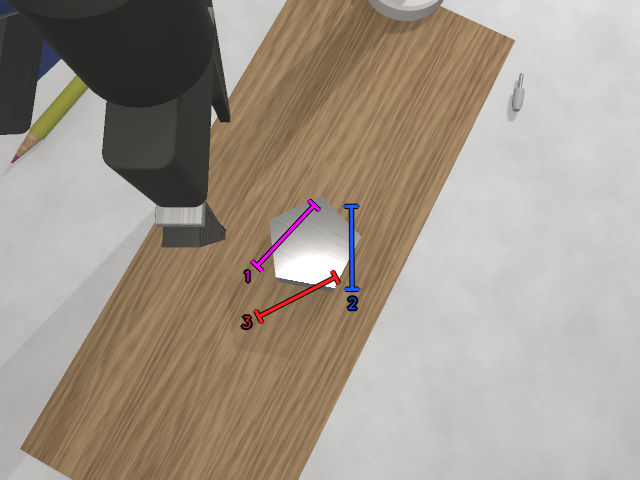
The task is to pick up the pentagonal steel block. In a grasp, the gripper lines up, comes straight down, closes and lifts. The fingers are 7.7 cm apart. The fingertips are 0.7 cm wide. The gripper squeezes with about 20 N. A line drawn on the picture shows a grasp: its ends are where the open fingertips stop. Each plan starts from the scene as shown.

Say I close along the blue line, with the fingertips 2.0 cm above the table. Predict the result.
It slips out as the fingers close.

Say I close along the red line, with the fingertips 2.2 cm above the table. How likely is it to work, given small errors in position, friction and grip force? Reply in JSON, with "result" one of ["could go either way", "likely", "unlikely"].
{"result": "unlikely"}
